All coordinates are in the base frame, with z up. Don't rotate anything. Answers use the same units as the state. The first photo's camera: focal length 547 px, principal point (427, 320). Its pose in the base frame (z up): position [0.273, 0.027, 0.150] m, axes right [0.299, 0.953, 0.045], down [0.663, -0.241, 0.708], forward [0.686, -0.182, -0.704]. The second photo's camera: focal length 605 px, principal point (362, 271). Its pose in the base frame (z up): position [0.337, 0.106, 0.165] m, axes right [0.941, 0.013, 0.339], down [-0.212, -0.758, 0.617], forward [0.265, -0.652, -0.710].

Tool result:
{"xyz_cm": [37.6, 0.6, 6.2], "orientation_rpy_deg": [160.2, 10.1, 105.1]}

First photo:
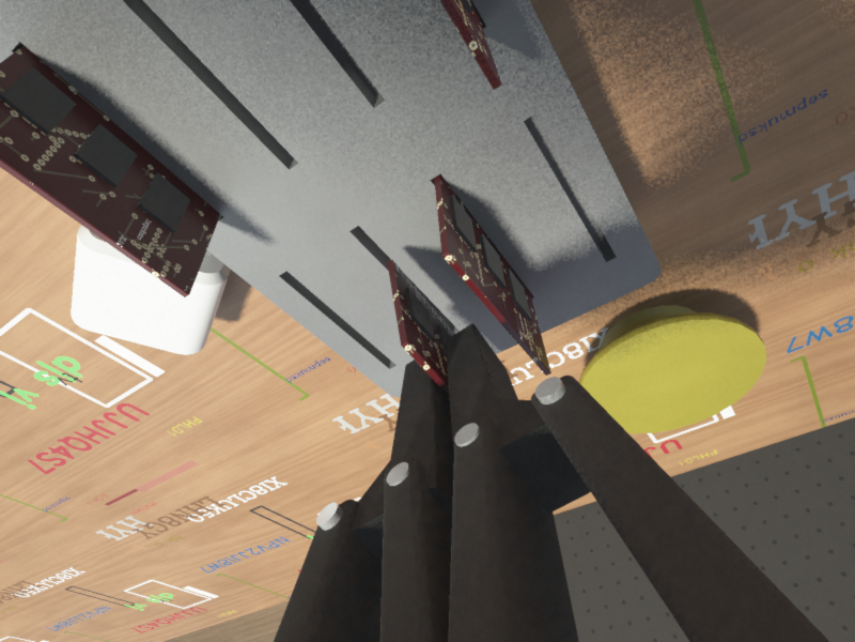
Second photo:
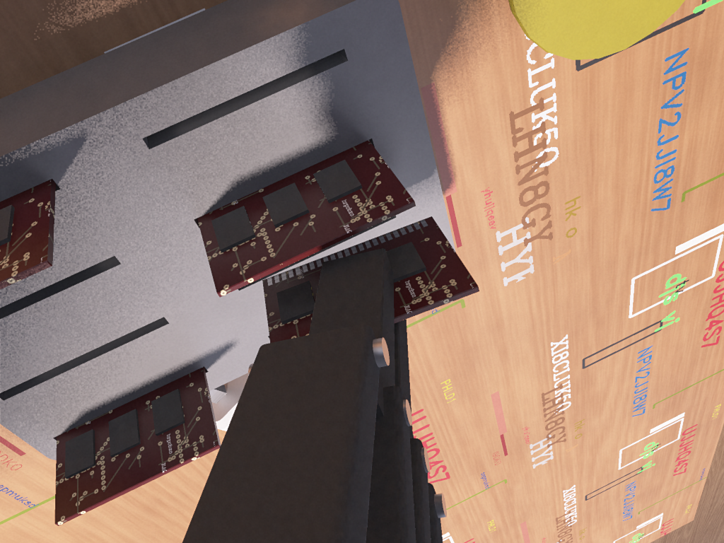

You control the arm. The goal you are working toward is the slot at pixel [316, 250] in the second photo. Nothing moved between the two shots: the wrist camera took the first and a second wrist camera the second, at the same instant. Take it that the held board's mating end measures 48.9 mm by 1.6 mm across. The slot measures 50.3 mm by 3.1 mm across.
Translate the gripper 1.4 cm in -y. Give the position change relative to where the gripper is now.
[0.0, -1.4, 0.0]
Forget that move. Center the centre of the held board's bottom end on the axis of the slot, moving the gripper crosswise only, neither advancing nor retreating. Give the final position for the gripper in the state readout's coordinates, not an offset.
[37.0, -0.1, 6.2]
